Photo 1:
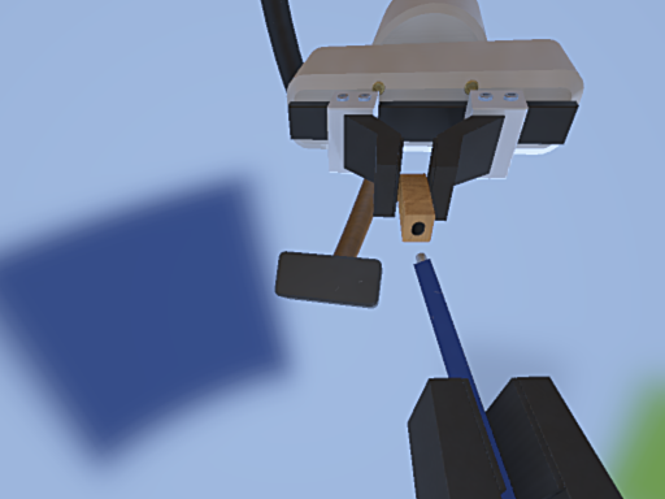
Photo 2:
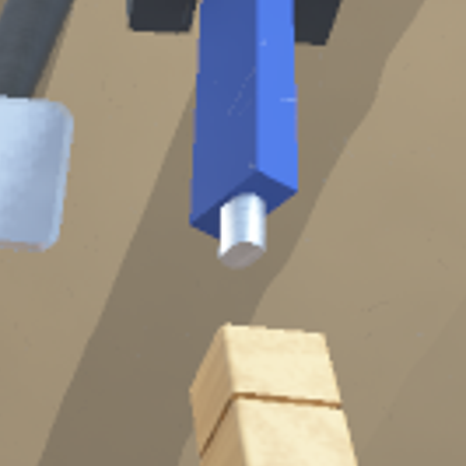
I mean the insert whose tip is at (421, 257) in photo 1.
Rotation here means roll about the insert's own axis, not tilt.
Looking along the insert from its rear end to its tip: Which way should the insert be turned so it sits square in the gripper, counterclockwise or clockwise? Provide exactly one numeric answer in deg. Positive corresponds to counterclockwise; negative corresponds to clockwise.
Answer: -28
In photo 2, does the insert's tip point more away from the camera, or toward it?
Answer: Toward
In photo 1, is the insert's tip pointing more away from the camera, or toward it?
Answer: Away
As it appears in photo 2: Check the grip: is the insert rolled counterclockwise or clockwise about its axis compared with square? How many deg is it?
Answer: Clockwise, 28 deg
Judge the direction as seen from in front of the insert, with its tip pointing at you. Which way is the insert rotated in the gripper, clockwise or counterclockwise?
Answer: Clockwise
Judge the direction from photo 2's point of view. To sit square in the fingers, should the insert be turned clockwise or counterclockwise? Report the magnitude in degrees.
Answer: Counterclockwise, 28 deg
